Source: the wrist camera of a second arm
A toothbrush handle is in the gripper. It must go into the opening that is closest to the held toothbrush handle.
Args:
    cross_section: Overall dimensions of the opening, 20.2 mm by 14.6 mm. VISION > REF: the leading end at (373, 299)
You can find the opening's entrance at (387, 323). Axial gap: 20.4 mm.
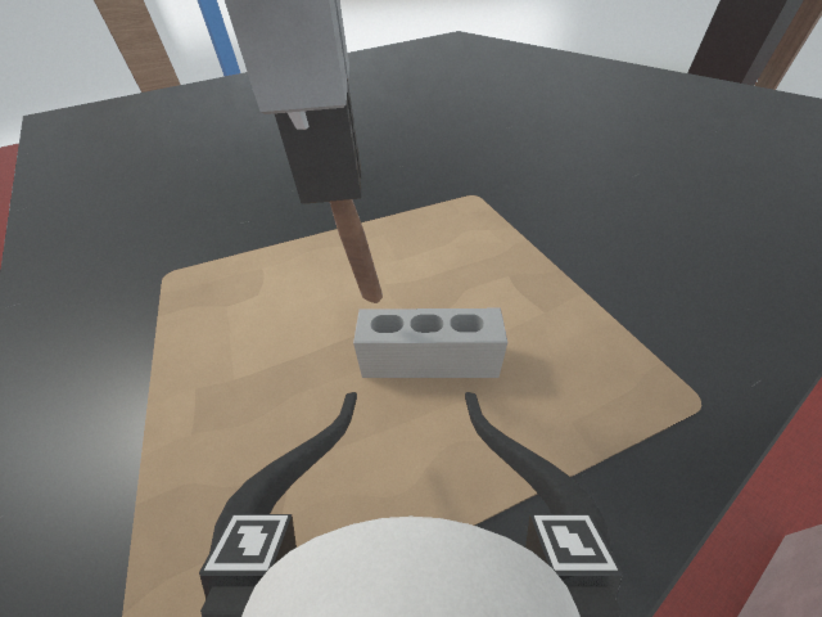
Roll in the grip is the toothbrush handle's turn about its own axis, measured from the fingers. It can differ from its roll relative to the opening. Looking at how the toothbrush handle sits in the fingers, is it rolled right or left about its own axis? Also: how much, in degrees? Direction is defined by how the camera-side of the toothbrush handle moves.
28 deg left

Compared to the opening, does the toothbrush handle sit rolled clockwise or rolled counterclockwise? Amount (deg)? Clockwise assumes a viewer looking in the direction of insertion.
21 deg clockwise

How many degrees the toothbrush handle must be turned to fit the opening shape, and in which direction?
21° counterclockwise

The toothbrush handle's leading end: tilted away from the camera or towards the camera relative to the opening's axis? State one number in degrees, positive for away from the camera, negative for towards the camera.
6

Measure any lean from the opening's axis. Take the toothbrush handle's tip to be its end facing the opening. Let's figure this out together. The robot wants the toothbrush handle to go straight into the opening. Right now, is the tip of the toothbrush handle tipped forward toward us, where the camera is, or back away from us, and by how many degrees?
Back away from us, 6 degrees.

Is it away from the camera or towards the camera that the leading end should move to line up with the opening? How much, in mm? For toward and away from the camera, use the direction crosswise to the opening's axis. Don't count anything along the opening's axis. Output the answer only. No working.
1.1 mm towards
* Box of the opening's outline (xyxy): [370, 314, 403, 332]
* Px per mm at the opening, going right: 1.7
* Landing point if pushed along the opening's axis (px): (377, 323)
